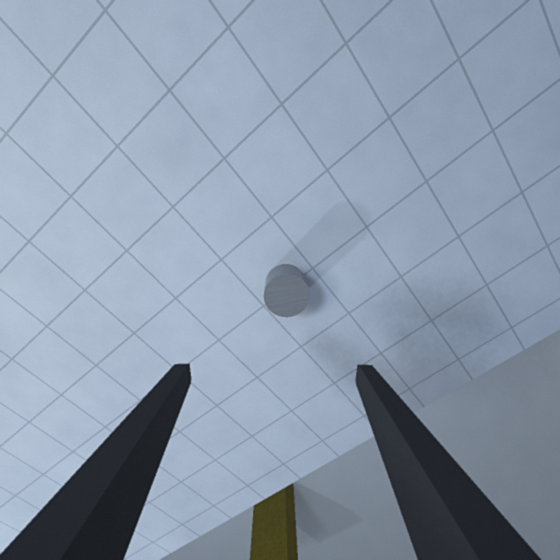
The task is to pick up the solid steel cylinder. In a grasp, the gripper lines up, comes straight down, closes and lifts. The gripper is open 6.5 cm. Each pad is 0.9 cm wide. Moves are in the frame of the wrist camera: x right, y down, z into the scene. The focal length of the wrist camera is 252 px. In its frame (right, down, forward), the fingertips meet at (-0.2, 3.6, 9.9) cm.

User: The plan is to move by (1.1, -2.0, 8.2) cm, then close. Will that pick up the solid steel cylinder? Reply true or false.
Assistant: false
